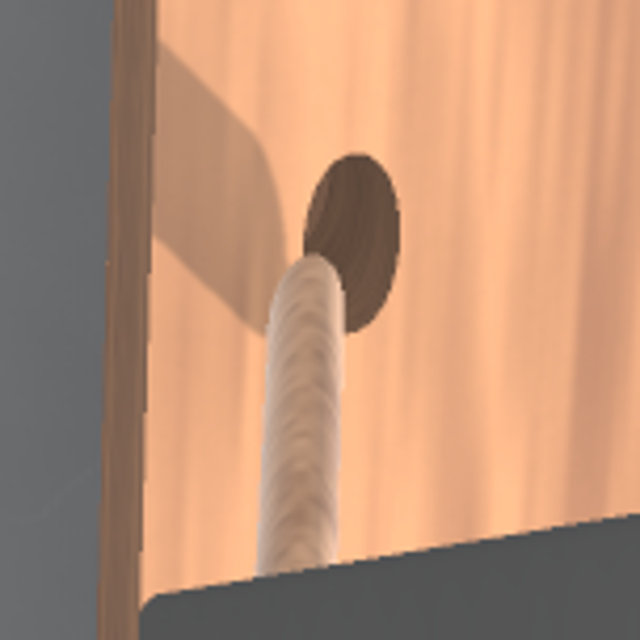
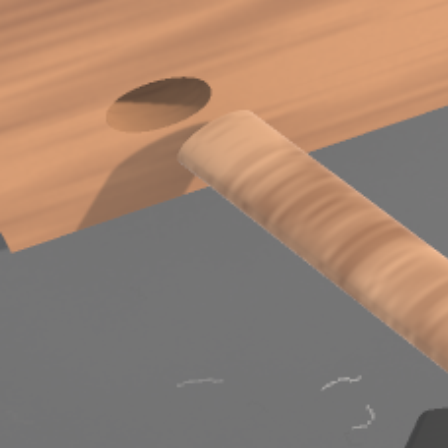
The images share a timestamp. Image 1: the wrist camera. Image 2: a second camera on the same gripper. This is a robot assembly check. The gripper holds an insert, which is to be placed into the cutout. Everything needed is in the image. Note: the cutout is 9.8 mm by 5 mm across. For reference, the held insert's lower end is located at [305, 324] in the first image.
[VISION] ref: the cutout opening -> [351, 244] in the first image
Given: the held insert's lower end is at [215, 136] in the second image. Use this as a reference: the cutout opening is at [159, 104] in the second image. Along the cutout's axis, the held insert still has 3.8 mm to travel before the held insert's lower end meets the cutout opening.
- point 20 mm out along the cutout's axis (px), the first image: [408, 309]
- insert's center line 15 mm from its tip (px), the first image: [299, 478]
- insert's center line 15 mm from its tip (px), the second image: [319, 216]
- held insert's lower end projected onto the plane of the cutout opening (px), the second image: [205, 115]
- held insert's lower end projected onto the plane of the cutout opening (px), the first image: [296, 311]
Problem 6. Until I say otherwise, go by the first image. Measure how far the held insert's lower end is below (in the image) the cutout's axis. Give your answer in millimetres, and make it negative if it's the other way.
+4
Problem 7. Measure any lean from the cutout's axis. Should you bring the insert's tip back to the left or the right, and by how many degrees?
The left, 5°
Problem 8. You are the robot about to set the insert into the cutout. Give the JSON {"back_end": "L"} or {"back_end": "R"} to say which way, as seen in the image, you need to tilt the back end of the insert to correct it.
{"back_end": "R"}
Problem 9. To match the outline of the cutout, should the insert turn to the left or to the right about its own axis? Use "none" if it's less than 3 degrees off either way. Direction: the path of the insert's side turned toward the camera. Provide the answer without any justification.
none
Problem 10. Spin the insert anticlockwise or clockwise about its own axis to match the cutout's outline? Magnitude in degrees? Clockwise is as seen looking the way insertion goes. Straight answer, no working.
anticlockwise, 1 degree
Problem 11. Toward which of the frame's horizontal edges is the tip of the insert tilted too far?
Toward the top edge
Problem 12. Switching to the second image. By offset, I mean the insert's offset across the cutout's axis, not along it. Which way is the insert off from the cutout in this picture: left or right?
right
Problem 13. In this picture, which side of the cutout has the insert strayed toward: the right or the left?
It has strayed toward the right.
